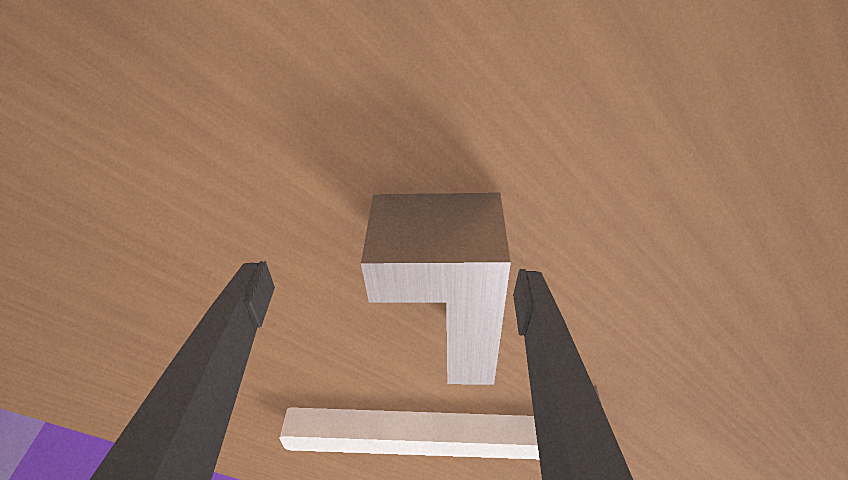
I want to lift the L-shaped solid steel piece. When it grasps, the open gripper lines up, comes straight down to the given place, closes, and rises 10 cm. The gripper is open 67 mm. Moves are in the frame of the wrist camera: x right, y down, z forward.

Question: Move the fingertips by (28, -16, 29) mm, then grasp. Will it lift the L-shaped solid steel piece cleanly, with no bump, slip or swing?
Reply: No.

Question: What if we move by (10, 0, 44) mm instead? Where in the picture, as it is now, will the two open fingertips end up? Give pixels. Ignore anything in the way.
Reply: (339, 265) and (519, 270)

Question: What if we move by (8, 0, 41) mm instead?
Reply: (331, 265) and (514, 270)

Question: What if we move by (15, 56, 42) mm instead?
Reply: (351, 418) and (534, 424)

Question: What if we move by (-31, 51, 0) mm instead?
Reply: (158, 460) and (402, 469)
